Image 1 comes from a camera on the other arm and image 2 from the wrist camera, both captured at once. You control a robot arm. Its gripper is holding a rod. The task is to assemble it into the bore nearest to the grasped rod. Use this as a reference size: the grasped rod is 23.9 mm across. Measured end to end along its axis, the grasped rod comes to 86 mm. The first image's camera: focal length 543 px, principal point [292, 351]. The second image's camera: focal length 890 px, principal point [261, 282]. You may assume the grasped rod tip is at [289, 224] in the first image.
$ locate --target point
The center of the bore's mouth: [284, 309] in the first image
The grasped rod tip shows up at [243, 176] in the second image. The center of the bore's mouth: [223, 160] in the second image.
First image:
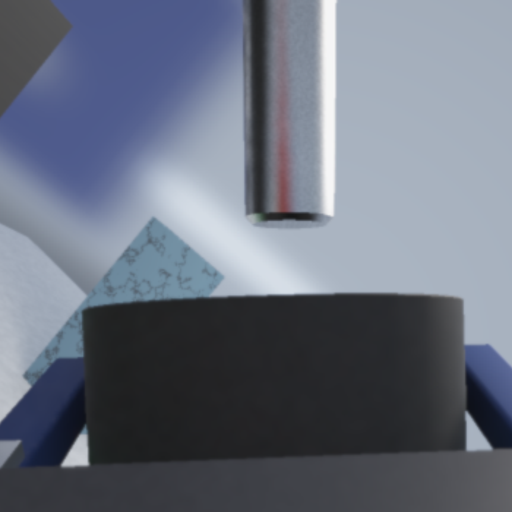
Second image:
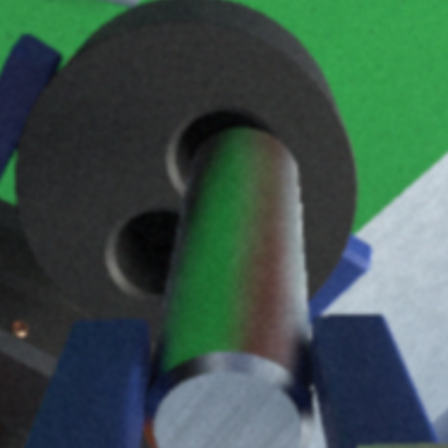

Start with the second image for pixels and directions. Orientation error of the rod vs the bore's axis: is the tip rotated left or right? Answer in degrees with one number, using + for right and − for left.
1
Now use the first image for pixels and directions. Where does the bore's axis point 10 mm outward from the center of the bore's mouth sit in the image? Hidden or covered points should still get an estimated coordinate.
[283, 270]
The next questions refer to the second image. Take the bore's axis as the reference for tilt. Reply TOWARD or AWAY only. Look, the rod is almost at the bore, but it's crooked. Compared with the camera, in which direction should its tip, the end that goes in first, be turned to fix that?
AWAY
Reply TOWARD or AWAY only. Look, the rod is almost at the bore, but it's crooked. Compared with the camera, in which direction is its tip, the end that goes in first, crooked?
TOWARD
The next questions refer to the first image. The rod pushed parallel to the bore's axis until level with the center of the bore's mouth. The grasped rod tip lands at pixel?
[291, 309]
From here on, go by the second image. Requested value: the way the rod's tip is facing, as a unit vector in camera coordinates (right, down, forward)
[0.01, -0.51, 0.86]
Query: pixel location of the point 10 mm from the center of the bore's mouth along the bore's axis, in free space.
[222, 173]
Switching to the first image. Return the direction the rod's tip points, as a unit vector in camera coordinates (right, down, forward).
[0.00, 0.99, 0.12]
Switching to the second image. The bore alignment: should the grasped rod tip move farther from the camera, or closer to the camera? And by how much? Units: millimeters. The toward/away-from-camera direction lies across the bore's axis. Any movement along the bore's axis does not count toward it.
4 mm farther
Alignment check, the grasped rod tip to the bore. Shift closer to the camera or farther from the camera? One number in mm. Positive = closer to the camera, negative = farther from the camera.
-4
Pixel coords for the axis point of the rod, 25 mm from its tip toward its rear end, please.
[240, 228]
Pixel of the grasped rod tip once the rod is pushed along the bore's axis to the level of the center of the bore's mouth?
[243, 146]
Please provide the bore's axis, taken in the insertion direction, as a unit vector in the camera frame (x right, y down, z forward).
[-0.02, -0.43, 0.90]
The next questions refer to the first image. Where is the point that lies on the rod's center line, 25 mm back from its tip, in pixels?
[289, 128]
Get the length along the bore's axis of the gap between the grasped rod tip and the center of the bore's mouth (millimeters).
23
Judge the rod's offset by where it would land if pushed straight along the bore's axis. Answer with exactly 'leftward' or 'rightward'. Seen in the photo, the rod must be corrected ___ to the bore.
leftward
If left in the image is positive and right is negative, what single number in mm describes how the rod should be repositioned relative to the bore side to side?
+2 mm
